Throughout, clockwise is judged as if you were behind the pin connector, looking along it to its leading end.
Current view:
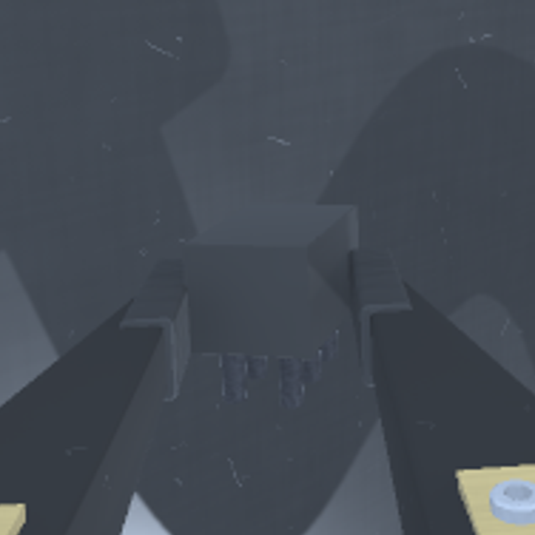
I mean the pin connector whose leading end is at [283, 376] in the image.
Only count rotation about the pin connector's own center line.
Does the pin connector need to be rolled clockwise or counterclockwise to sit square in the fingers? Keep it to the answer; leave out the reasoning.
counterclockwise

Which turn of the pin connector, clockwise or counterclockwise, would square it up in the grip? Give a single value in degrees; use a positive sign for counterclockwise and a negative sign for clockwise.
18

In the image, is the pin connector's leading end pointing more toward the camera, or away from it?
away
